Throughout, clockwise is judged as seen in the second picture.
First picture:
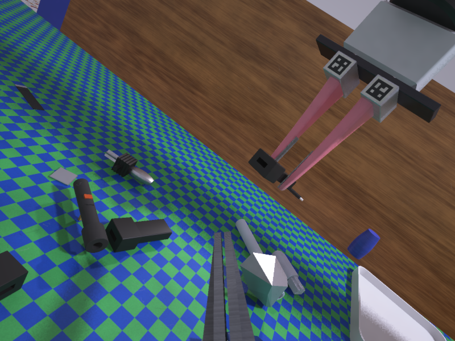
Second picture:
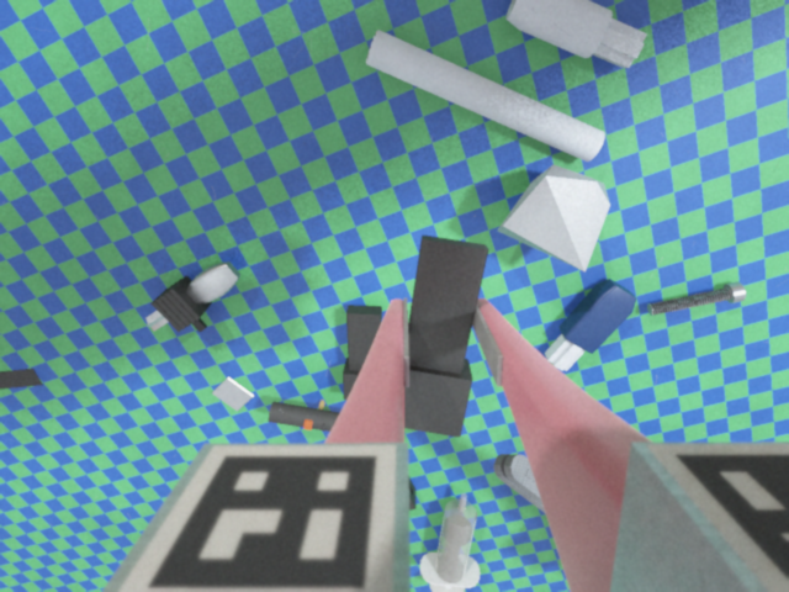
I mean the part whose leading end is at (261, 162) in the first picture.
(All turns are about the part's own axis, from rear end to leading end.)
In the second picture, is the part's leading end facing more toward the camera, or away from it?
Away
